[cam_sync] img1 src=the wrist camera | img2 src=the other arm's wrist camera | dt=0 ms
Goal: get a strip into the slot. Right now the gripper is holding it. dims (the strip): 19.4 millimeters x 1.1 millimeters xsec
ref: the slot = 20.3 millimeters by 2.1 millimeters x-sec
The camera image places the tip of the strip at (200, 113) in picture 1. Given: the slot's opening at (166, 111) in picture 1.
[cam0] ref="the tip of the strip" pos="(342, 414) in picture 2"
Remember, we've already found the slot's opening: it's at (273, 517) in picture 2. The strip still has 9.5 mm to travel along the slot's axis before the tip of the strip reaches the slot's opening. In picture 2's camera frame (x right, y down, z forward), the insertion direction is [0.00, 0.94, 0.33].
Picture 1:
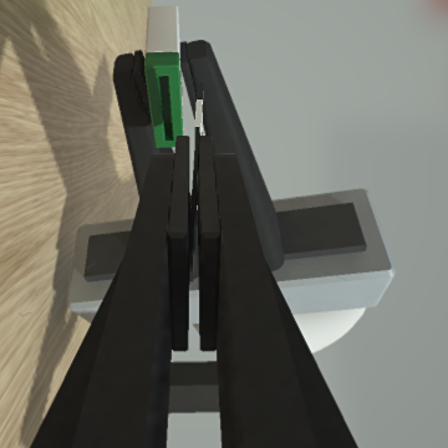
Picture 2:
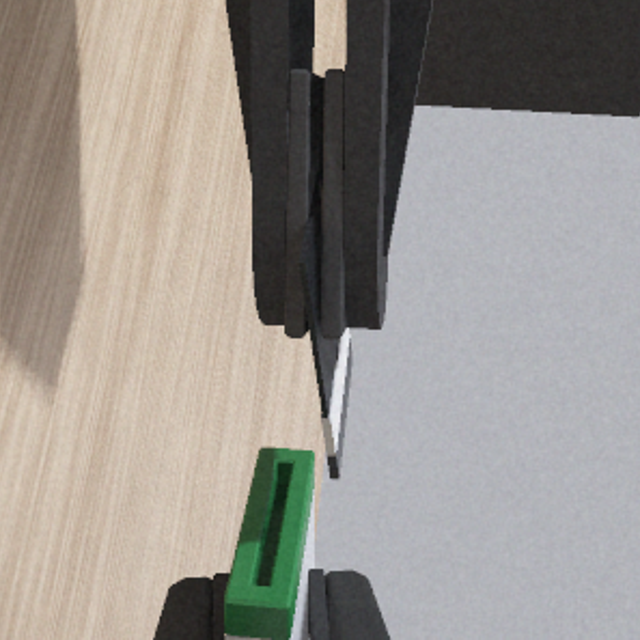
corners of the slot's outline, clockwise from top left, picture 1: (157, 77), (167, 76), (172, 141), (164, 141)
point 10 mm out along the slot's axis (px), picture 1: (165, 143)
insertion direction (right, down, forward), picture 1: [-0.04, -0.80, 0.60]
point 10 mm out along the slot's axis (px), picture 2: (272, 449)
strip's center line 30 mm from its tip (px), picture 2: (315, 223)
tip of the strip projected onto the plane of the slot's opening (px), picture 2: (341, 476)
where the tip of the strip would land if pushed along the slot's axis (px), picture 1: (198, 83)
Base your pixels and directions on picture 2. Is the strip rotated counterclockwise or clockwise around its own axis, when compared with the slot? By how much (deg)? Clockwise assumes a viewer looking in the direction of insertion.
clockwise, 0.7°
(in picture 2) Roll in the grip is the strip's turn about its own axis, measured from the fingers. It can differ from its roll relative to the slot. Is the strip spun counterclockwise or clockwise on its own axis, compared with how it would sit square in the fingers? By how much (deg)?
counterclockwise, 0.3°
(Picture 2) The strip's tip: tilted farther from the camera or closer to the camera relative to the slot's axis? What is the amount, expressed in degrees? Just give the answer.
farther, 9.4°
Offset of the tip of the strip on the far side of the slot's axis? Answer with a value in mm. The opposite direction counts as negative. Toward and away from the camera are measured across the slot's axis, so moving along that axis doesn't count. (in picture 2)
7
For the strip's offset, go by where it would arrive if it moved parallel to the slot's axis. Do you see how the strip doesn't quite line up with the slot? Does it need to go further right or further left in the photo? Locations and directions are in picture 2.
It needs to go further left.
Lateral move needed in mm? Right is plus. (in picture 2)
-9 mm
